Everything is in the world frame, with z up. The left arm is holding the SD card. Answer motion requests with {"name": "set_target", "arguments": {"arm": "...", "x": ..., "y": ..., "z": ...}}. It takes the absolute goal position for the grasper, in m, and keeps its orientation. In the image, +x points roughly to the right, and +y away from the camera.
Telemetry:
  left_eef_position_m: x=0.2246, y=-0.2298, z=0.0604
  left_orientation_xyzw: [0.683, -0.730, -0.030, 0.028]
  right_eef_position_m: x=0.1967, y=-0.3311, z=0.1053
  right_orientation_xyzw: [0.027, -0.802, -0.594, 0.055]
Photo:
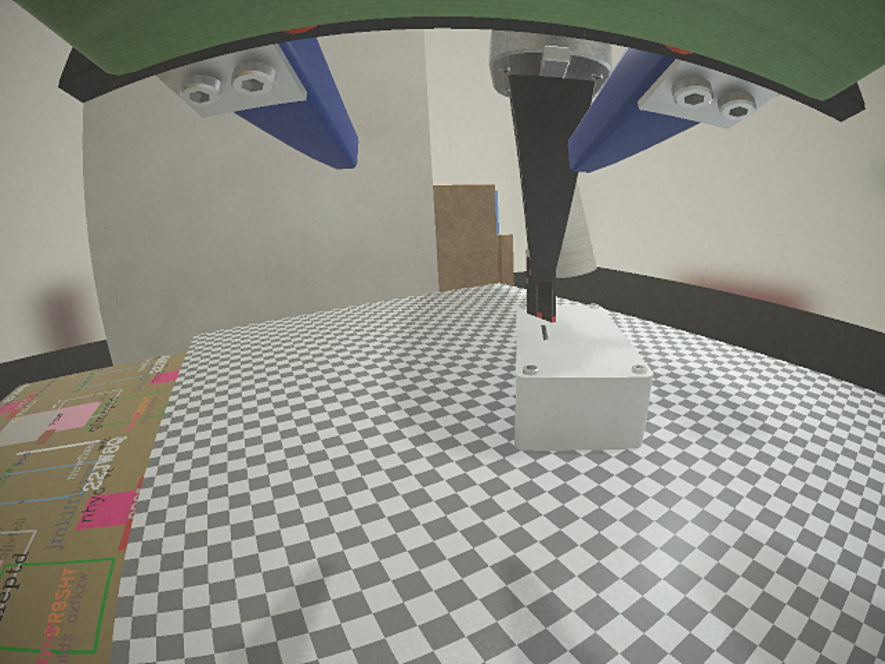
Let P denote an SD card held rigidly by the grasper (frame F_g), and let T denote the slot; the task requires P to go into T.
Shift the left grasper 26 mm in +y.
{"name": "set_target", "arguments": {"arm": "left", "x": 0.2246, "y": -0.2038, "z": 0.0604}}
